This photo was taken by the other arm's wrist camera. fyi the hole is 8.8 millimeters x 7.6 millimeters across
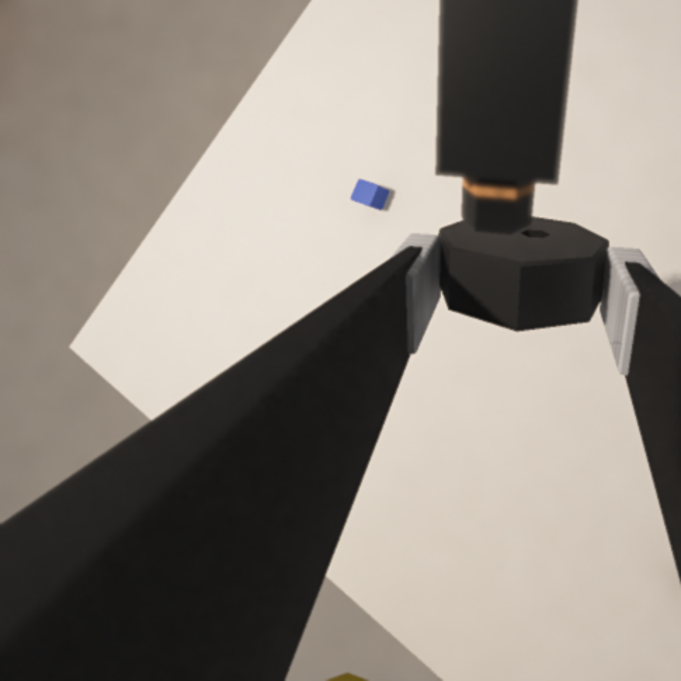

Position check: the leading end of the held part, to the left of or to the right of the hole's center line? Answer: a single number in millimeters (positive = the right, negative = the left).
-6.7
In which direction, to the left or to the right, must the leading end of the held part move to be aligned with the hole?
right
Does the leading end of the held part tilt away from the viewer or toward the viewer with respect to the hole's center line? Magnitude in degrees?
away, 6 degrees
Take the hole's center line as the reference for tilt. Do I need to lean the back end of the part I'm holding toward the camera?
No.
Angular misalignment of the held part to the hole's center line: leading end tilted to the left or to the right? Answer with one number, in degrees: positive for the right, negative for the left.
-2
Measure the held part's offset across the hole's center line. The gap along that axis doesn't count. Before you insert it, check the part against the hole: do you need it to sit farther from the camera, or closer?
Farther
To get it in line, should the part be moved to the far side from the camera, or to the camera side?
To the far side from the camera, 58.1 mm.
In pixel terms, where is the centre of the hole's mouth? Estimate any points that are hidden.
x=535, y=233
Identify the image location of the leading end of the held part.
x=495, y=222
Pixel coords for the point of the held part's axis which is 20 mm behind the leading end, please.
x=507, y=44
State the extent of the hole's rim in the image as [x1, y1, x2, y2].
[520, 229, 550, 237]
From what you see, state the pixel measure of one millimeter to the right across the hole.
3.5
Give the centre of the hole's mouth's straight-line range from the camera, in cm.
10.4 cm
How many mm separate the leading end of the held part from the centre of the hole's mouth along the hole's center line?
17.2 mm
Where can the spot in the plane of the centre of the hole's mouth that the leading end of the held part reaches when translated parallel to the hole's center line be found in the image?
x=489, y=355
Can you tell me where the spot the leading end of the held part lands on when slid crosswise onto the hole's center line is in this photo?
x=538, y=173
